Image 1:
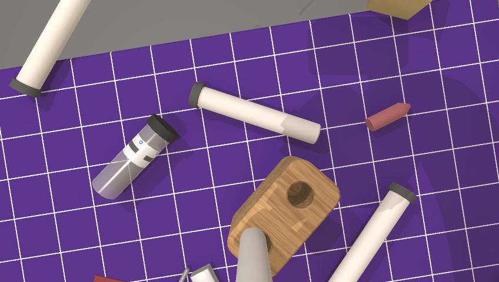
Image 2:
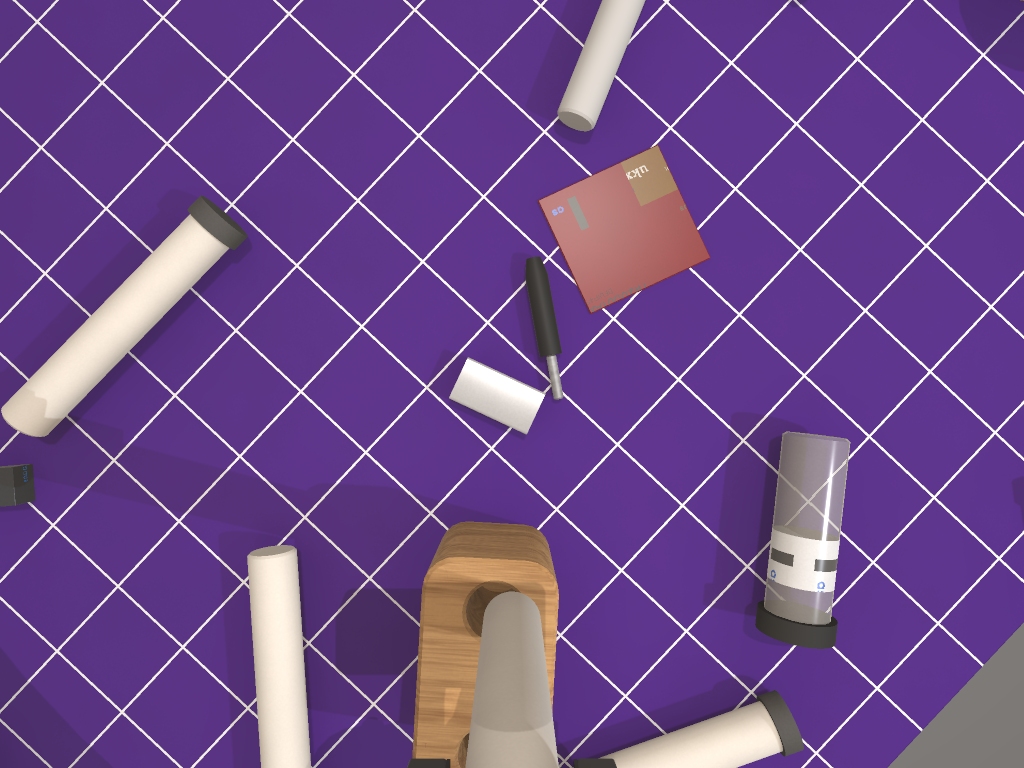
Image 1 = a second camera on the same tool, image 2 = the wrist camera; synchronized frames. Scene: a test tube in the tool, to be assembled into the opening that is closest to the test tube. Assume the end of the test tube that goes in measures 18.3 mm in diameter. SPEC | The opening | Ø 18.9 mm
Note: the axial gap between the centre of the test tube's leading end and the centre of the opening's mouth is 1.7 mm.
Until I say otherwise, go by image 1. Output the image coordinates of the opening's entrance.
(258, 245)
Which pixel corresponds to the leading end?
(253, 239)
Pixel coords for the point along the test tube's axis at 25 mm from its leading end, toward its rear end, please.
(253, 253)
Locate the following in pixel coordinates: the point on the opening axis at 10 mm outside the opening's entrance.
(258, 250)
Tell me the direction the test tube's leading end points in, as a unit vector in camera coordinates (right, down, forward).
[0.00, 0.00, 1.00]
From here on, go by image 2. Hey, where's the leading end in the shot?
(512, 618)
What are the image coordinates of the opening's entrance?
(495, 613)
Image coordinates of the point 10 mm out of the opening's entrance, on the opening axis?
(494, 624)
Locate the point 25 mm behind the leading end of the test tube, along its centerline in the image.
(512, 651)
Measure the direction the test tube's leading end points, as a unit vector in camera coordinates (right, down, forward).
[0.00, 0.00, 1.00]
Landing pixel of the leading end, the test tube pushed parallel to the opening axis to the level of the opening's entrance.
(512, 617)
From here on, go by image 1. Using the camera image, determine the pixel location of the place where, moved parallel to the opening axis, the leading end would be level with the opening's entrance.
(252, 239)
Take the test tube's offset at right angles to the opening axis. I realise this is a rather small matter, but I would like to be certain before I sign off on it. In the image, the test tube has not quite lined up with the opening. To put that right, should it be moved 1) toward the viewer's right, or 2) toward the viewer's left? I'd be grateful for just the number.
1
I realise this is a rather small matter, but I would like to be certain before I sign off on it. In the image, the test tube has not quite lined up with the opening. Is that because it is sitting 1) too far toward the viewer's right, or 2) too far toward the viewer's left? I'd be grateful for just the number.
2
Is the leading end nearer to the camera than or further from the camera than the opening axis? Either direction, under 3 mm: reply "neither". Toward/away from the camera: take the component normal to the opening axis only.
Nearer
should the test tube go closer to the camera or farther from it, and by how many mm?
farther from the camera, 4.5 mm
